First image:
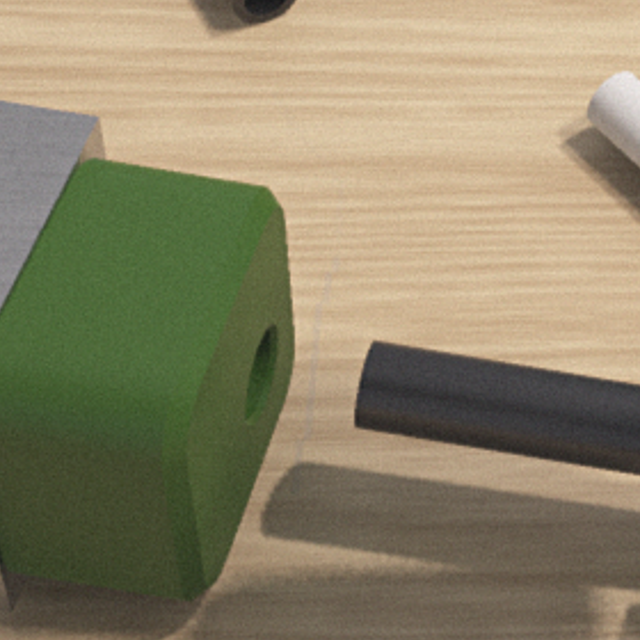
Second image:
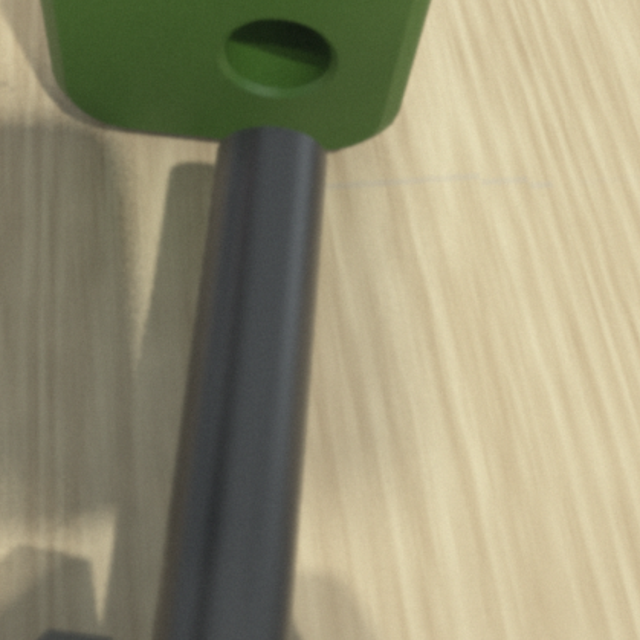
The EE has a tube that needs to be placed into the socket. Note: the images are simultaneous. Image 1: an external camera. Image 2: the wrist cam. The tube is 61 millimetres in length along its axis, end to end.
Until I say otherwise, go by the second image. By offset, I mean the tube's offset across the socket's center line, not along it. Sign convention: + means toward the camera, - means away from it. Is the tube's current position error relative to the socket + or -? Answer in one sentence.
The error is +.
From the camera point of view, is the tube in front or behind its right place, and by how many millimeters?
In front, 1 mm
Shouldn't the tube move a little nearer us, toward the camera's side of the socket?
No
